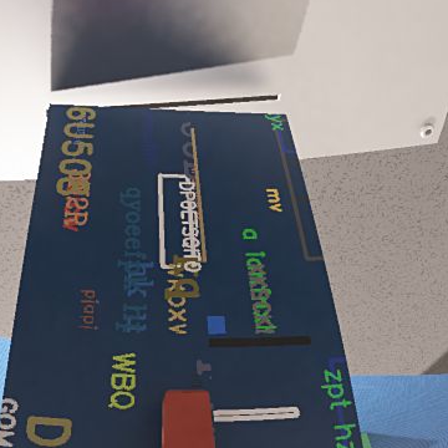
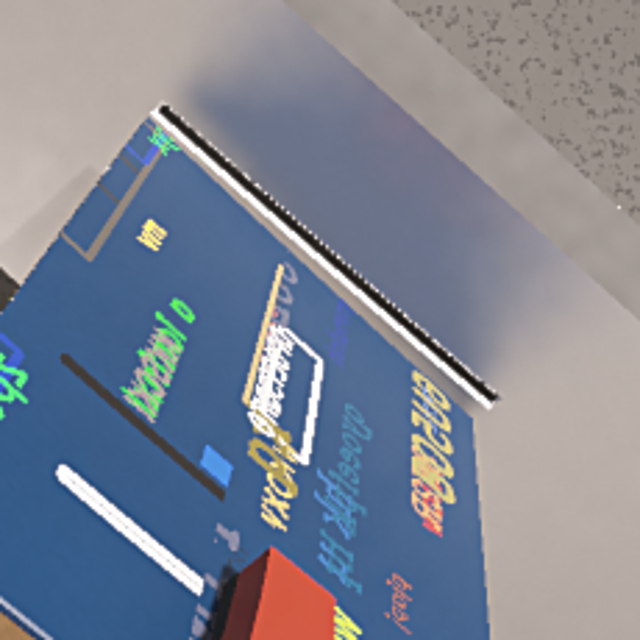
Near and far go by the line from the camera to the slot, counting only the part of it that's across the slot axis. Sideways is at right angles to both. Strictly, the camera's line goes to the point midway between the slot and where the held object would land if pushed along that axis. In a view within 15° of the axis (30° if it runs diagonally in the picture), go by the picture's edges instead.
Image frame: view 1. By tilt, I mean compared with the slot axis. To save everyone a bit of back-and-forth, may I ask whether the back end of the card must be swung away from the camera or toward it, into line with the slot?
Toward
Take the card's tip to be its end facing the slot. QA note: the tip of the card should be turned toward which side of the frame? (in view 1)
Left
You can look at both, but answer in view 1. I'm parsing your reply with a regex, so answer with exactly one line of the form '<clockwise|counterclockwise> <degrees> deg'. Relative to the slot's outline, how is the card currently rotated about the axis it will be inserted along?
clockwise 4 deg
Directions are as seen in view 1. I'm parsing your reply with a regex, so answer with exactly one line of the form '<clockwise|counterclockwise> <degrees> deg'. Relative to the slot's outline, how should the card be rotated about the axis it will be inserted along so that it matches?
counterclockwise 4 deg
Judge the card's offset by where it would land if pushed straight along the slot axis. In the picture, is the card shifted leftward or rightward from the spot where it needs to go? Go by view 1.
It's shifted rightward.
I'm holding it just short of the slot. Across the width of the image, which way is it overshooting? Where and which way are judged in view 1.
To the right.
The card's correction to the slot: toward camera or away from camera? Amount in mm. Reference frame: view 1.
Away from camera, 1.4 mm.
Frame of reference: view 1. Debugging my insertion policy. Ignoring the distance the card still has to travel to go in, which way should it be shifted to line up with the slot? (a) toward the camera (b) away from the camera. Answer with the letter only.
b
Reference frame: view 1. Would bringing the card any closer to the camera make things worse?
Yes
